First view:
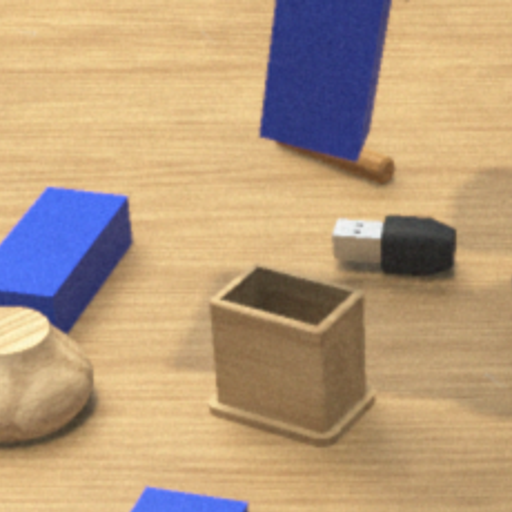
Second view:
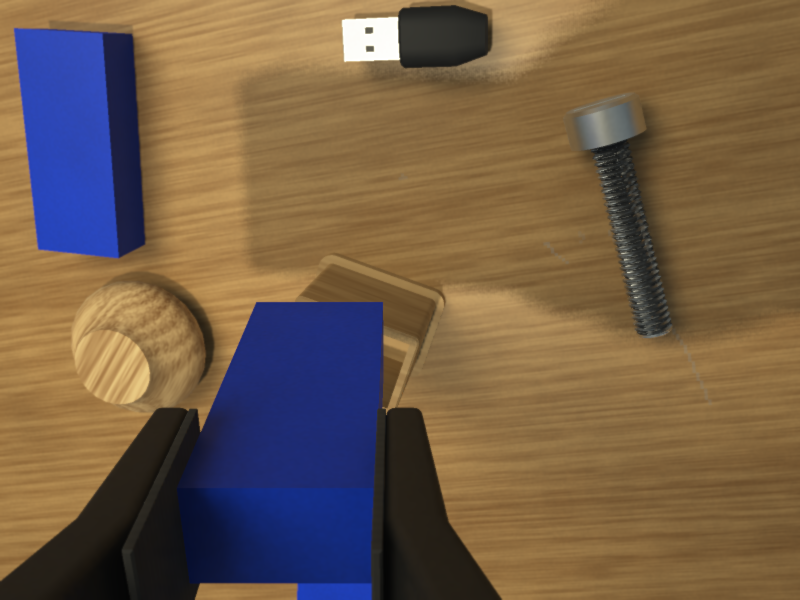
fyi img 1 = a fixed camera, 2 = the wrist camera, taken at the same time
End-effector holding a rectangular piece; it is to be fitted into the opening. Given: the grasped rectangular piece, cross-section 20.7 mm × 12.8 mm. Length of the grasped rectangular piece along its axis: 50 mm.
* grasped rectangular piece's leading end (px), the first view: (314, 133)
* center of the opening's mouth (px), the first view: (286, 295)
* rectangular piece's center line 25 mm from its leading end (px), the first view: (330, 23)
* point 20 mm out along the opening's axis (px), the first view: (282, 209)
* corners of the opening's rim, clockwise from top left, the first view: (218, 299), (257, 266), (354, 292), (317, 326)
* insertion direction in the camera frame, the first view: [-0.01, 0.77, 0.63]
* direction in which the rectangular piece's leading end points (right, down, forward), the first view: [-0.18, 0.69, 0.70]
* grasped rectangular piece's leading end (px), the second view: (321, 337)
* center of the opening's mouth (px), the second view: (345, 357)
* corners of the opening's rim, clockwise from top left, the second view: (302, 305), (409, 344), (387, 408), (284, 370)
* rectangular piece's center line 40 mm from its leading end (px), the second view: (290, 483)
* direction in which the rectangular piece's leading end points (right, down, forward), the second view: [0.00, -0.40, 0.92]
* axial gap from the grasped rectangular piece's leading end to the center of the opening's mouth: 29.2 mm
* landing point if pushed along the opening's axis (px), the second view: (360, 285)
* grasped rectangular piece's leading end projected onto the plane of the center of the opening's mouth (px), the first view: (319, 259)
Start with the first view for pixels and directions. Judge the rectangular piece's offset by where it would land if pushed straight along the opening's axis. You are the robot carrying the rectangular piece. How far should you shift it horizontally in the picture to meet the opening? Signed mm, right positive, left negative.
-7.4 mm
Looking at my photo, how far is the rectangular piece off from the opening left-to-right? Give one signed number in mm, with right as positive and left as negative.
+7.4 mm
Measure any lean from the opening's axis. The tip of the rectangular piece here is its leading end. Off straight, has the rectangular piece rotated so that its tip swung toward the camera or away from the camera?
Away from the camera
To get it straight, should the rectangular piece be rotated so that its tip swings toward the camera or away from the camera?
Toward the camera
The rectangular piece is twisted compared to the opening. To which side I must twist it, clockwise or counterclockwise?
Clockwise
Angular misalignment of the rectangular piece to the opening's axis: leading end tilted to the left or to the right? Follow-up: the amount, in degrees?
left, 9 degrees
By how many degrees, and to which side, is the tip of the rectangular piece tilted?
9° to the left
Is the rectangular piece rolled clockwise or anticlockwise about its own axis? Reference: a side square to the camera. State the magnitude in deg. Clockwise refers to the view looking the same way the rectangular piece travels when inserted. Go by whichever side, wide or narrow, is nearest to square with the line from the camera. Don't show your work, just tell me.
clockwise, 9 degrees
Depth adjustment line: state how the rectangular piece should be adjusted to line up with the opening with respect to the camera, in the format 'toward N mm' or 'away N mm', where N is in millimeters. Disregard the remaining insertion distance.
toward 14.8 mm
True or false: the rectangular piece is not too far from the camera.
False
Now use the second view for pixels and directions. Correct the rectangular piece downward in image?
Yes
